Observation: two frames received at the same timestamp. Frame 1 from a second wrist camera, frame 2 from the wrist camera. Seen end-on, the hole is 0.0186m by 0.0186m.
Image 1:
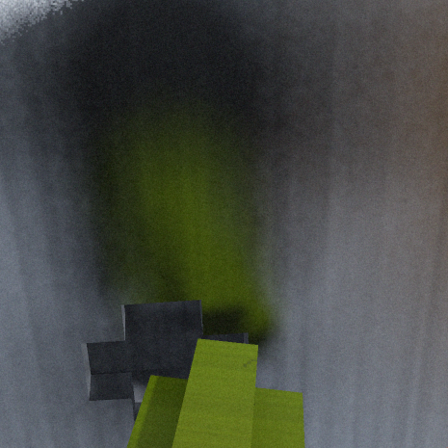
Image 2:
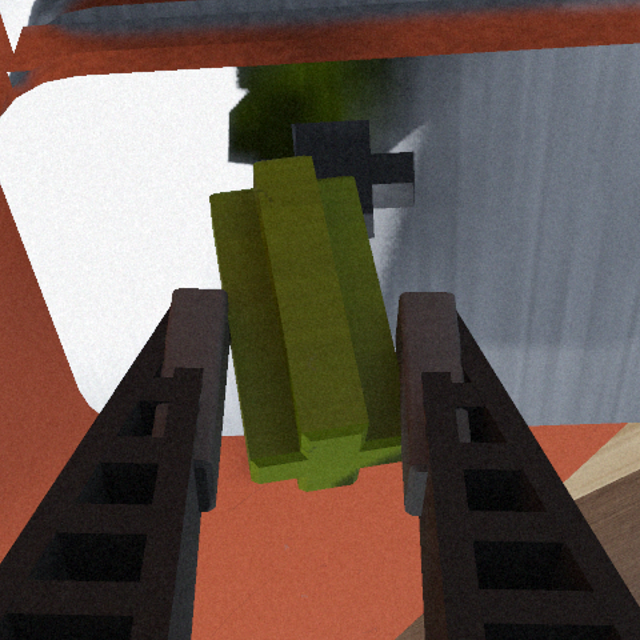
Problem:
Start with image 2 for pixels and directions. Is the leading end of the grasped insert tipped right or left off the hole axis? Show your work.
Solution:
Leading end at (280, 196)
30 mm back along its center line: (328, 443)
If it were straight, that would be at (271, 412)
The difference has a component of 58.2 px right
At about 10.27 px/mm, that's 58.2 / 10.27 = 5.7 mm
Its tail end leans asin(5.7 / 30) = 11° that way, so its leading end points left
Final answer: Left
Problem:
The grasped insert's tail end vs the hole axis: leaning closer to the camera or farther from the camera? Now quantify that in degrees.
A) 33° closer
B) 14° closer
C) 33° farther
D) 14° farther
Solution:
D
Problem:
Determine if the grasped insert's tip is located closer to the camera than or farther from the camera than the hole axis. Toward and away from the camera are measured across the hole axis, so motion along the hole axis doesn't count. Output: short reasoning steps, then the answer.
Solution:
Image 2: leading end at (280, 196), hole at (334, 183)
Image 1: leading end at (224, 406), hole at (166, 367)
Let g be the gap along the axis, d the offset away from image 2's camera, and s the offset to the right in image 2
s ≈ -6.2 mm
In image 2 it looks 1.4 mm out along the axis: 0.67 g + 0.74 d + 0.03 s = 1.4
In image 1 it looks 4.4 mm out along the axis: 0.67 g - 0.74 d - 0.05 s = 4.4
Solving: g = 4.2 mm, d = -1.7 mm
Final answer: Closer
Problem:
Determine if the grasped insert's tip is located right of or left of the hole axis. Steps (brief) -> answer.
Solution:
Leading end at (280, 196), hole at (334, 183)
Gap along the axis ≈ 4.2 mm
Pushed straight in, it lands at (281, 171)
Its miss has a component of 53.3 px left
Scale that way ≈ 8.57 px/mm
Offset = 53.3 / 8.57 = 6.2 mm
Final answer: Left
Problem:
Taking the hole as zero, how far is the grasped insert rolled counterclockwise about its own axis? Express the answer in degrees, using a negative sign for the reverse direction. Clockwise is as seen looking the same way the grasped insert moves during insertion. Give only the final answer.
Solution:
-5
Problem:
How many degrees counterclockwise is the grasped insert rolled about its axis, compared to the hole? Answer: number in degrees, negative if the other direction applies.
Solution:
-5
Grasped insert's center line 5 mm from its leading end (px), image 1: (220, 432)
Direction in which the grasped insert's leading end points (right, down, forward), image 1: [0.19, -0.25, 0.95]
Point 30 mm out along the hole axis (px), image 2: (336, 388)
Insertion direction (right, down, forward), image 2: [0.02, -0.73, 0.69]
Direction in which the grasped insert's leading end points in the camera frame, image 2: [-0.17, -0.86, 0.48]
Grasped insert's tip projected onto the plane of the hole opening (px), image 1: (220, 379)
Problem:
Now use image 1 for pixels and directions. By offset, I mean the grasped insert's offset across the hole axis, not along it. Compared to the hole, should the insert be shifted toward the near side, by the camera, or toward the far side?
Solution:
Toward the near side, 2.4 mm.
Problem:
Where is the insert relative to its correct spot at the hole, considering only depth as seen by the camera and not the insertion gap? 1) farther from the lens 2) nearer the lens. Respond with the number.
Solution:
1
